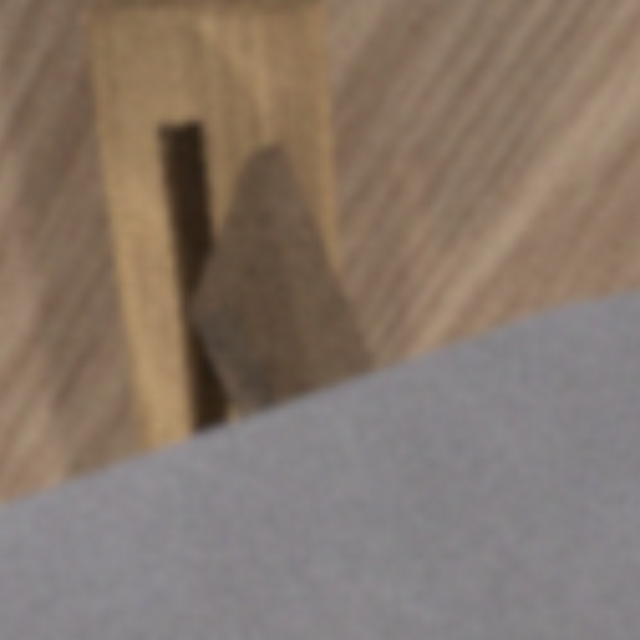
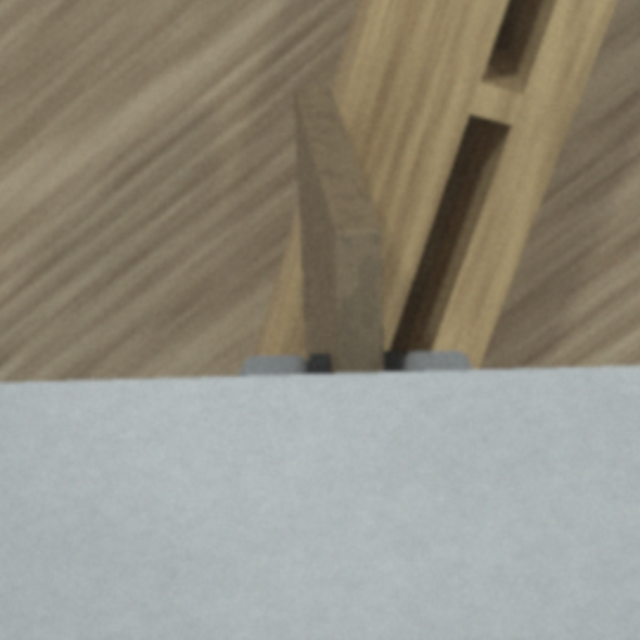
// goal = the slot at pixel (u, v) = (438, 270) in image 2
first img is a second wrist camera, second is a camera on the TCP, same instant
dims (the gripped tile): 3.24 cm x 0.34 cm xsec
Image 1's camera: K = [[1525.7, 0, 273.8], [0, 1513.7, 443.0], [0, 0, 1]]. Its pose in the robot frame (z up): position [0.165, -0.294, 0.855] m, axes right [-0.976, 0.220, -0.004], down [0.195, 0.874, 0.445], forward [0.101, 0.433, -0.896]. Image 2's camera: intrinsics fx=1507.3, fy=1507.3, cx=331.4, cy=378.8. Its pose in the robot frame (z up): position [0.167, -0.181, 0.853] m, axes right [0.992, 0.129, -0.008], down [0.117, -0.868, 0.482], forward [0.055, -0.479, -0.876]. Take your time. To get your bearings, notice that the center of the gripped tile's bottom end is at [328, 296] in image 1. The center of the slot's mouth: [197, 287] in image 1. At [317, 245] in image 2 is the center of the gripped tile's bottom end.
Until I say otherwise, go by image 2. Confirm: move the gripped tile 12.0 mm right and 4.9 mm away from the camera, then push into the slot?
Not yet. Tilt the gripped tile's back end 7° left, pivoting on its leading end. Twist it 18° clockwise, as seen from its back end. Then make that move, and push it straight in.
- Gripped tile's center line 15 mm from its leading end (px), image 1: [315, 365]
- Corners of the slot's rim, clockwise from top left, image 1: [156, 124], [203, 120], [233, 434], [191, 437]
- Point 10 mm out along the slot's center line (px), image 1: [191, 324]
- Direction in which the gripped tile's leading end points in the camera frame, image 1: [0.11, -0.49, 0.86]
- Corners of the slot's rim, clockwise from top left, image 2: [469, 113], [512, 125], [410, 411], [371, 401]
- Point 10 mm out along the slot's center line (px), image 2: [444, 313]
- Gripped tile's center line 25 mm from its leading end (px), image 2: [347, 360]
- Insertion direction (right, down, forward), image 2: [0.01, -0.48, 0.88]
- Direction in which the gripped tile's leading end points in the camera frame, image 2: [-0.11, -0.46, 0.88]
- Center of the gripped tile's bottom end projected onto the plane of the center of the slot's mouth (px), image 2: [318, 232]
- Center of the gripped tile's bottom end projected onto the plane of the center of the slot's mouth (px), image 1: [327, 284]
